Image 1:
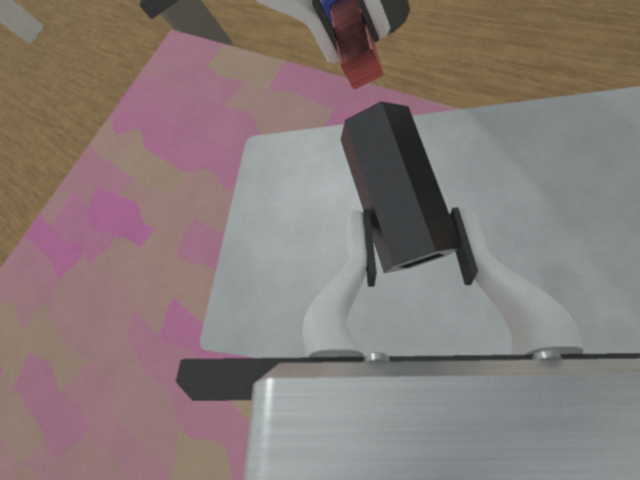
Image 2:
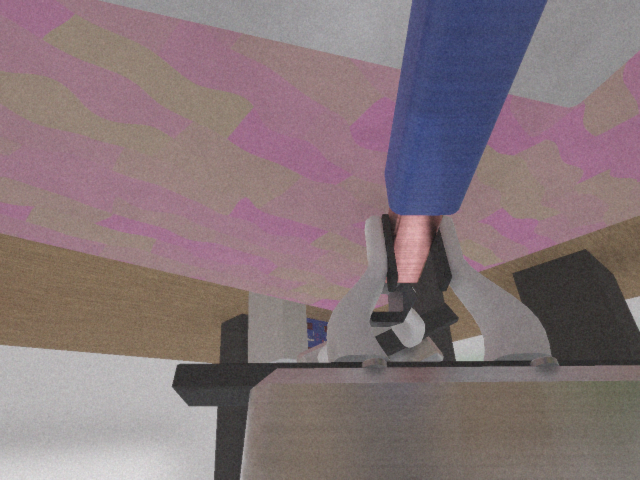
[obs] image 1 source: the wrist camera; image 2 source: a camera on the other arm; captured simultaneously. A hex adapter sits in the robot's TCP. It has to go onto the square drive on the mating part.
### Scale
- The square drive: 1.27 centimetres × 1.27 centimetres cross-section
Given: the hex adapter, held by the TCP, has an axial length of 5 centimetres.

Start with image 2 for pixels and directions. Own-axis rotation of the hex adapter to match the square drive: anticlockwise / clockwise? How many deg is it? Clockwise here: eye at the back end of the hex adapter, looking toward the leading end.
clockwise, 2°
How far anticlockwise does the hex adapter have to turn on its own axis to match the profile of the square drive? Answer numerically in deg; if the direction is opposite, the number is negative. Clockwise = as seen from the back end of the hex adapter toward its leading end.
-2
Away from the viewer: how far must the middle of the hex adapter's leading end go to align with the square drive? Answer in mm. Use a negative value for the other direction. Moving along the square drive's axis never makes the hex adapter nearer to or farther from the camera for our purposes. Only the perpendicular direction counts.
-1
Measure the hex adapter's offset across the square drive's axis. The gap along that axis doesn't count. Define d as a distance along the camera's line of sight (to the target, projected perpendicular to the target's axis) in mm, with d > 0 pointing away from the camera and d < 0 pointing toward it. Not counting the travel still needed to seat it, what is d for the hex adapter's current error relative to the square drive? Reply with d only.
1
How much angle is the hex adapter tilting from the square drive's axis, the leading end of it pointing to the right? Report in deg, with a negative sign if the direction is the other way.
5
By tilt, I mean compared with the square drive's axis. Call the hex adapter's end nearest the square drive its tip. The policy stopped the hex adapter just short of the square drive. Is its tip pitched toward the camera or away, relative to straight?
Its tip is pitched toward the camera.
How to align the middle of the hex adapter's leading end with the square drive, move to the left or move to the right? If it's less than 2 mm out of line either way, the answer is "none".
none
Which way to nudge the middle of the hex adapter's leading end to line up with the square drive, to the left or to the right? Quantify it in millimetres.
right, 2 mm
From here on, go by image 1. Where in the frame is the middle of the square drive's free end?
(362, 70)
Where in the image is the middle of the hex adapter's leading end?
(372, 122)
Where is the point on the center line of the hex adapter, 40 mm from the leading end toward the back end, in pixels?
(411, 231)
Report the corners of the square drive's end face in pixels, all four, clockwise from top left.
(339, 64), (372, 47), (384, 75), (353, 90)
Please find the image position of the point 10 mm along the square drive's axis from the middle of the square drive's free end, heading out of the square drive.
(366, 87)
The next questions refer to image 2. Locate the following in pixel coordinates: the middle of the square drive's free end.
(398, 267)
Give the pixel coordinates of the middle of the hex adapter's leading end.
(387, 295)
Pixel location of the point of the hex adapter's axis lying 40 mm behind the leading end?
(377, 304)
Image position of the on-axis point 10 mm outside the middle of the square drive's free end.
(395, 280)
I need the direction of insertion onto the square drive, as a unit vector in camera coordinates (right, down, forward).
[-0.02, -0.58, -0.81]
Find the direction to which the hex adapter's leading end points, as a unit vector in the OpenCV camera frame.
[-0.05, -0.25, -0.97]
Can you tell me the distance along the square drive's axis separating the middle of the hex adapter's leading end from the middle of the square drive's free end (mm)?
26 mm
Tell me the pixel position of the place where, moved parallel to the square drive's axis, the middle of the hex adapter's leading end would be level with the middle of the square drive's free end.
(395, 262)
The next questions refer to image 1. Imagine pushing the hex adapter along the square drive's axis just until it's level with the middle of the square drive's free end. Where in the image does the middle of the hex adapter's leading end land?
(361, 75)
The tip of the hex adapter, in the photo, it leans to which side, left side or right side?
left
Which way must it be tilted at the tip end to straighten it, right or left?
right
